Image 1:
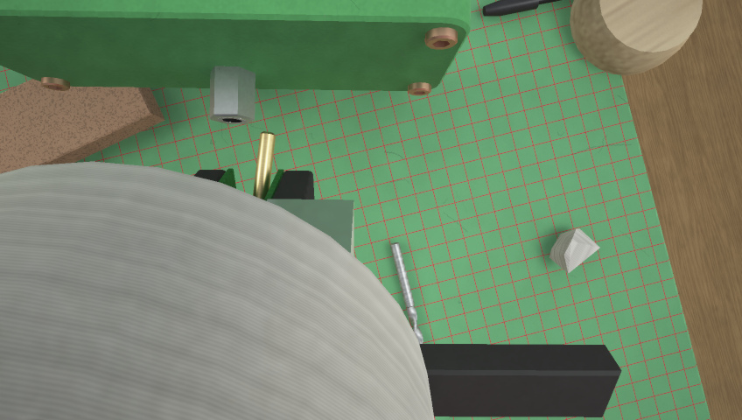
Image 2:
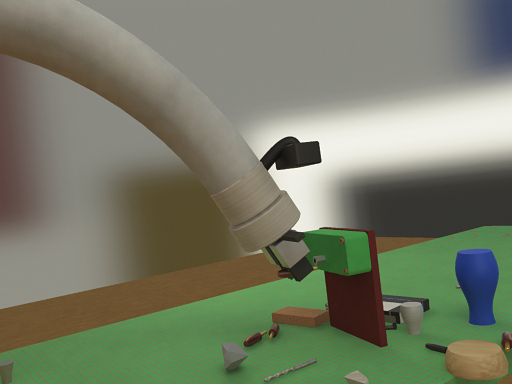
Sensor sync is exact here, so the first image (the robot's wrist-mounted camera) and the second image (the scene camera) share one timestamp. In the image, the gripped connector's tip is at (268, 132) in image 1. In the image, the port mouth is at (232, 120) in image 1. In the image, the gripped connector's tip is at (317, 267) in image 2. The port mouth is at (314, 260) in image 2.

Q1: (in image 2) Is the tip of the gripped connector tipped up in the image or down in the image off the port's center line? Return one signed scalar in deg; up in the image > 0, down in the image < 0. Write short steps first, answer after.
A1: Tip at (317, 267)
30 mm back along its center line: (292, 271)
If it were straight, that would be at (293, 272)
The difference has a component of 0.6 px up in the image
At about 0.92 px/mm, that's 0.6 / 0.92 = 0.7 mm
Its tail end leans asin(0.7 / 30) = 1° that way, so its tip points down in the image
Final answer: -1

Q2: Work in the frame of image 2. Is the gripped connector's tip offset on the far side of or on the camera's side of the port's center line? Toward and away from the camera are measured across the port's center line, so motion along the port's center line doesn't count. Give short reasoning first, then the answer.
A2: Image 2: tip at (317, 267), port at (314, 260)
Image 1: tip at (268, 132), port at (232, 120)
Let g be the gap along the axis, d the offset away from image 2's camera, and s the offset downward in image 2
s ≈ 8.0 mm
In image 2 it looks -1.3 mm out along the axis: 0.89 g + 0.45 d = -1.3
In image 1 it looks 8.9 mm across the axis (right is positive): -0.88 d + 0.47 s = 8.9
Solving: g = 1.5 mm, d = -5.8 mm
Final answer: camera's side

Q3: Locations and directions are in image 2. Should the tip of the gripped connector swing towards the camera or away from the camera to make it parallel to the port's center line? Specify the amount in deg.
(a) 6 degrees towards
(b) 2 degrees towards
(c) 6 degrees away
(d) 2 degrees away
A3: c
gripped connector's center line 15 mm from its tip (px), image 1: (261, 190)
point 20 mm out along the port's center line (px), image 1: (230, 202)
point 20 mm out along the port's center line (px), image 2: (299, 263)
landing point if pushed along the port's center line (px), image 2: (318, 267)
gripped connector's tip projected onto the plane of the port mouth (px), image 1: (268, 126)
